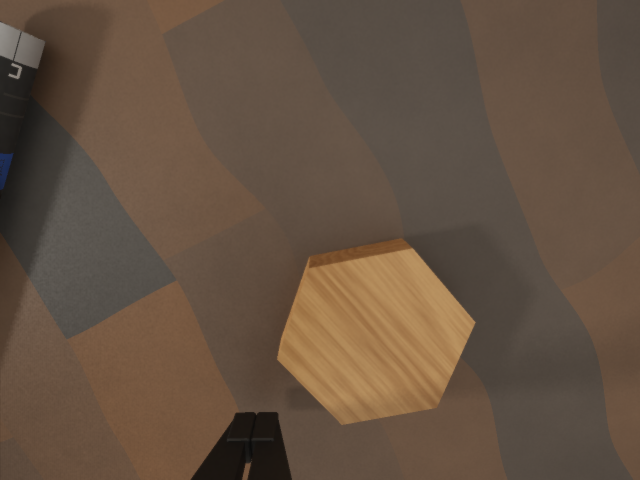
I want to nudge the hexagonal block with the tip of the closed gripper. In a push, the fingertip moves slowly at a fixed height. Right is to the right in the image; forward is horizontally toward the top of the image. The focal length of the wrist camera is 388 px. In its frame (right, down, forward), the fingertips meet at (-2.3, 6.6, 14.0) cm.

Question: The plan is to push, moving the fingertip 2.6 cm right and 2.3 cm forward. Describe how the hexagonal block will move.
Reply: It slides along with almost no turn.
